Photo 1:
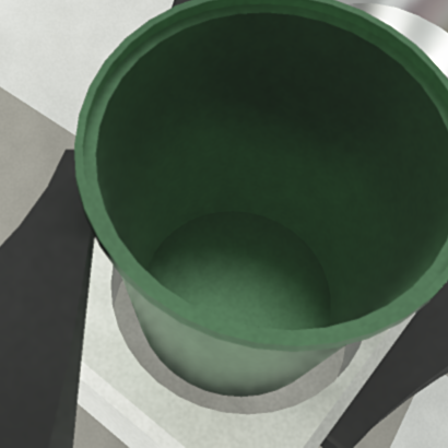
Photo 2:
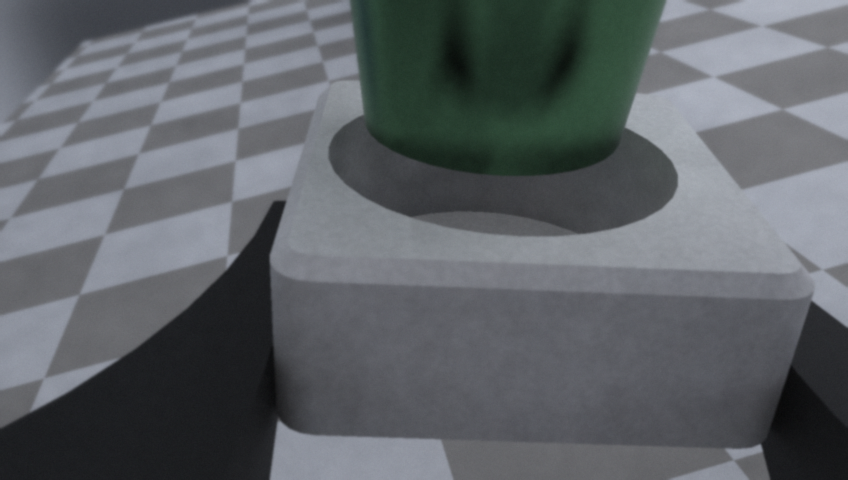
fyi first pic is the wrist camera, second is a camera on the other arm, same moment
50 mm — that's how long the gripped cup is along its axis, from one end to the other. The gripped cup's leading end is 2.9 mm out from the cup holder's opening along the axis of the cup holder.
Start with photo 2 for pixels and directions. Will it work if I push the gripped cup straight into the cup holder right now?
Yes. It's lined up and straight, so slide it straight in.
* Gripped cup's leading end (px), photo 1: (236, 297)
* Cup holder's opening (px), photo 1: (241, 284)
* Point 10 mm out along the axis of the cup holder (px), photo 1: (248, 261)
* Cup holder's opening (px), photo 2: (501, 154)
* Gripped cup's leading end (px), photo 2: (491, 123)
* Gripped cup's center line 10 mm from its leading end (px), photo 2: (498, 50)
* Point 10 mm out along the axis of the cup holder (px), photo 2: (509, 80)
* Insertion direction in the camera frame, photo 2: [-0.05, 0.88, 0.48]
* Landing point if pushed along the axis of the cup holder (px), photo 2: (489, 143)
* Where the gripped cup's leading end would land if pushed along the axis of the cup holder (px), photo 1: (234, 303)
